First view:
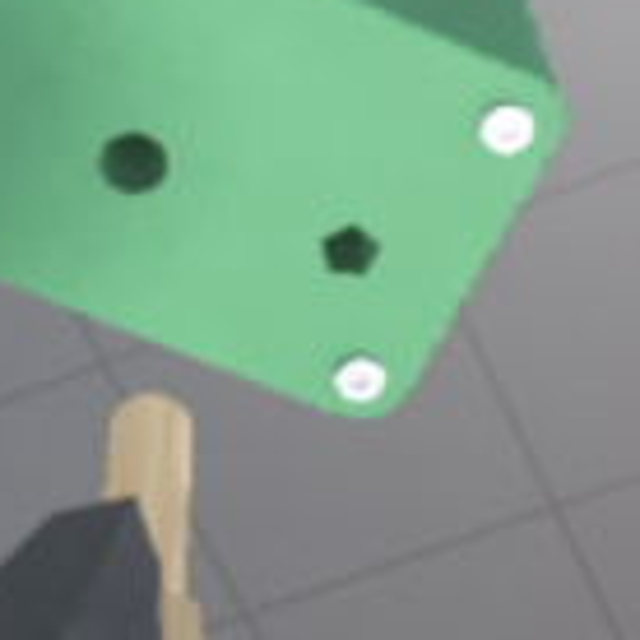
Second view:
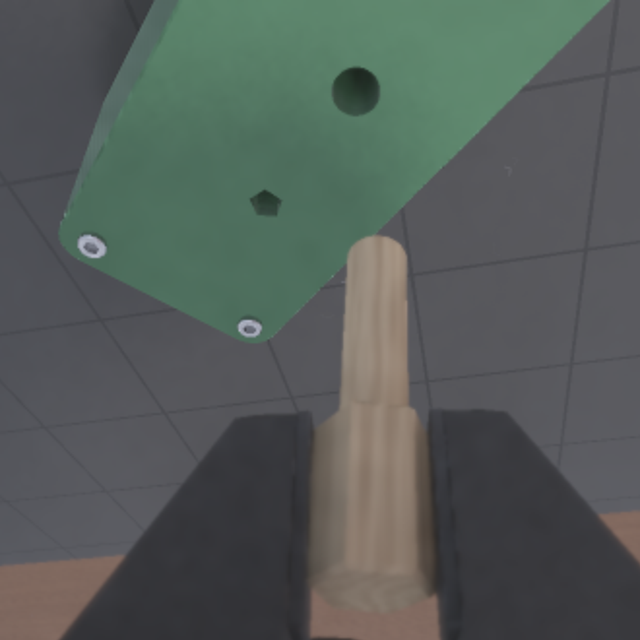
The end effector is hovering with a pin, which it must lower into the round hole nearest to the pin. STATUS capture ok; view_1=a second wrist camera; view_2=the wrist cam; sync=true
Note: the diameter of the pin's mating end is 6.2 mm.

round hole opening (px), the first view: (133, 163)
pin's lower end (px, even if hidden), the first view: (152, 421)
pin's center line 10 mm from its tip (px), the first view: (146, 505)
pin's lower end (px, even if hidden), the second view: (376, 253)
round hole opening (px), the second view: (355, 92)
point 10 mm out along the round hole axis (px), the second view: (356, 134)
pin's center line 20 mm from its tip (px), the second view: (374, 403)
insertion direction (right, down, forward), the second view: [0.00, -0.84, 0.54]
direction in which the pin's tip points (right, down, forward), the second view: [0.04, -0.85, 0.53]
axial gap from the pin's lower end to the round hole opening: 0.036 m
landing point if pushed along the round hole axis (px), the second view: (371, 75)
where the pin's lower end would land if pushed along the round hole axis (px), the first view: (161, 176)

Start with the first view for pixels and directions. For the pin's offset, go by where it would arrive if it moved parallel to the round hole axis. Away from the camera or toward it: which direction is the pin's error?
Away from the camera.

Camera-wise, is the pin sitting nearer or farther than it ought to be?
farther

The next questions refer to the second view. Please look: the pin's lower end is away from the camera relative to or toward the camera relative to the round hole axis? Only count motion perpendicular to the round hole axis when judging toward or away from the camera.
toward

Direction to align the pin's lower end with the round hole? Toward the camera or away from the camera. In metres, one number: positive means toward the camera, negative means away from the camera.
-0.002
